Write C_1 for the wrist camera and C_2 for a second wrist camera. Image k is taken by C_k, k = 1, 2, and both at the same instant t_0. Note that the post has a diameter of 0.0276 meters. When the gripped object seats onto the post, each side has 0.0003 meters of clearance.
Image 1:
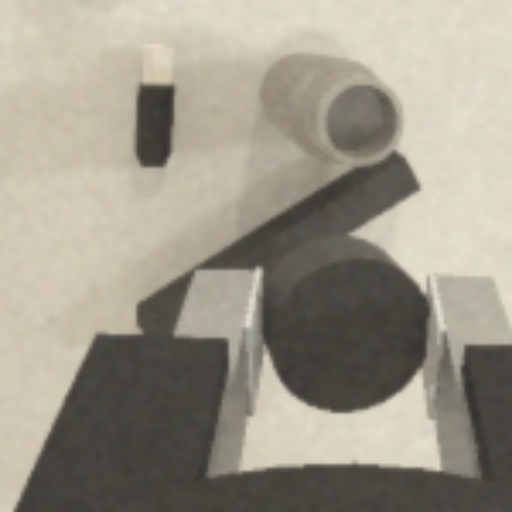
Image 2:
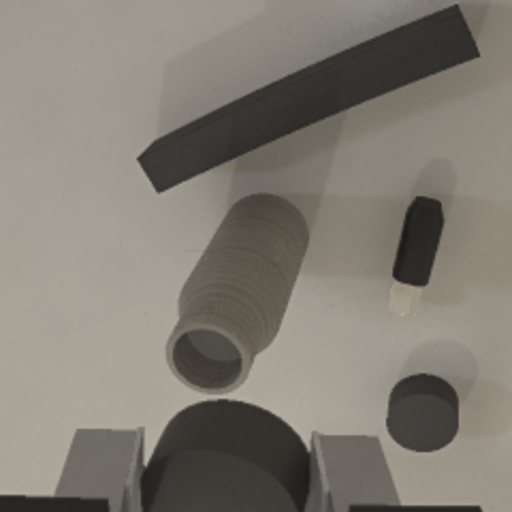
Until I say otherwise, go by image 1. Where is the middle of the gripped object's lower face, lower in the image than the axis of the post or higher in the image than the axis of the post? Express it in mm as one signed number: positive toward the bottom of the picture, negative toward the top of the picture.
29.4
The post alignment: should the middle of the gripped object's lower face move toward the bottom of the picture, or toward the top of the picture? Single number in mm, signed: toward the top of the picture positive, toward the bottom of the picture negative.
29.4
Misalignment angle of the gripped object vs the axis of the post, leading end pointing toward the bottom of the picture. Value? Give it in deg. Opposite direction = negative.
-1
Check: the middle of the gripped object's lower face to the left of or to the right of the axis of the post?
Left
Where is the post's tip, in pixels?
(362, 122)
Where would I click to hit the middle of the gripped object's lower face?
(334, 309)
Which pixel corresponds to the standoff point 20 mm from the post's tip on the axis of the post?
(381, 131)
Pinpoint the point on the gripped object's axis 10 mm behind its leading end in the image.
(345, 327)
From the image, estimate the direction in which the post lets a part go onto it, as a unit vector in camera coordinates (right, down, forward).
[-0.19, -0.31, 0.93]
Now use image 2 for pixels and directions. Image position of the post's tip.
(207, 360)
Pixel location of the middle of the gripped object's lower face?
(235, 462)
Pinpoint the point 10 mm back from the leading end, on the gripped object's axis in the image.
(223, 494)
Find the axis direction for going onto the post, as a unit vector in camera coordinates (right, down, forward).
[0.27, -0.62, 0.74]
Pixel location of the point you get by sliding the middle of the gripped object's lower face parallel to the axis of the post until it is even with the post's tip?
(295, 288)
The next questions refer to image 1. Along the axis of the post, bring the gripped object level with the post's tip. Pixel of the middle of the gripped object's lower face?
(277, 220)
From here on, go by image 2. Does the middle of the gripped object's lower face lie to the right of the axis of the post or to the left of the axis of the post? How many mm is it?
Right, 16.2 mm
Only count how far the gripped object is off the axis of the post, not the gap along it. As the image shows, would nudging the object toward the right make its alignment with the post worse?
Yes
